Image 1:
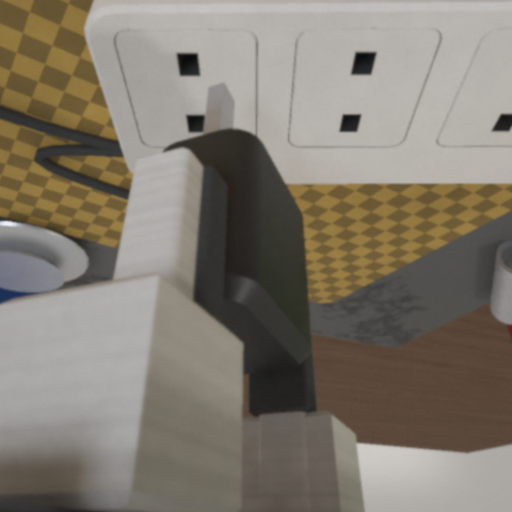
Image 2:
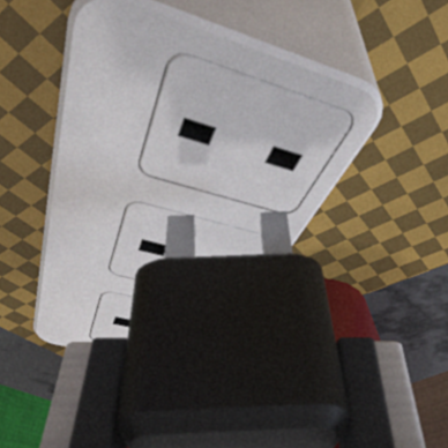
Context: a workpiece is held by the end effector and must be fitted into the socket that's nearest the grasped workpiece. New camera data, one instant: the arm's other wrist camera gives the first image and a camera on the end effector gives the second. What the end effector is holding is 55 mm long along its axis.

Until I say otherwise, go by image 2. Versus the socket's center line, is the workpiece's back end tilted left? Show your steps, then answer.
Tip at (227, 217)
50 mm back along its center line: (233, 421)
If it were straight, that would be at (221, 421)
The difference has a component of 12.5 px right
At about 5.67 px/mm, that's 12.5 / 5.67 = 2.2 mm
Its back end leans asin(2.2 / 50) = 3° that way, so its tip points left
So: No
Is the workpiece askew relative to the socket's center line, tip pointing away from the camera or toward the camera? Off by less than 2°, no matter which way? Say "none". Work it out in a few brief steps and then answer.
Tip at (227, 217)
50 mm back along its center line: (233, 421)
If it were straight, that would be at (221, 421)
The difference has a component of 0.3 px toward the camera
At about 2.17 px/mm, that's 0.3 / 2.17 = 0.1 mm
Its back end leans asin(0.1 / 50) = 0° that way
So: none
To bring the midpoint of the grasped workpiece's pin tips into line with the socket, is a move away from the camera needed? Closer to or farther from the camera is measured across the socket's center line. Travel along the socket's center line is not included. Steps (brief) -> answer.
Image 2: tip at (227, 217), socket at (241, 145)
Image 1: tip at (239, 123), socket at (192, 96)
Let g be the gap along the axis, d the offset away from image 2's camera, and s the offset to the right in image 2
s ≈ -3.0 mm
In image 2 it looks 17.0 mm out along the axis: 0.61 g + 0.79 d + 0.02 s = 17.0
In image 1 it looks 5.4 mm out along the axis: 0.7 g - 0.35 d - 0.62 s = 5.4
Solving: g = 11.4 mm, d = 12.8 mm
So: No
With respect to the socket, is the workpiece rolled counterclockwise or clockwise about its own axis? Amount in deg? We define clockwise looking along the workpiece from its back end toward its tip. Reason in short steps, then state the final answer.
Across its tip, its midline runs from (168, 220) to (286, 215)
Matched to the socket, that would run from (170, 204) to (280, 230)
So it's rolled about 22° counterclockwise
So: 22° counterclockwise
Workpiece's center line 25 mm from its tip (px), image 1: (236, 204)
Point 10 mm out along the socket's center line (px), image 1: (189, 123)
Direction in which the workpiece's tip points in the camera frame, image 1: [0.02, -0.74, 0.67]
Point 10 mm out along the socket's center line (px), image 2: (241, 173)
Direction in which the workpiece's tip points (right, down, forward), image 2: [-0.04, -0.76, 0.64]
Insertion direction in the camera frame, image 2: [0.01, -0.77, 0.64]
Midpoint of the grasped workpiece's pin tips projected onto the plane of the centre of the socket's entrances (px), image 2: (228, 185)
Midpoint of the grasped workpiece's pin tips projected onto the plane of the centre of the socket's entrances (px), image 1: (240, 92)
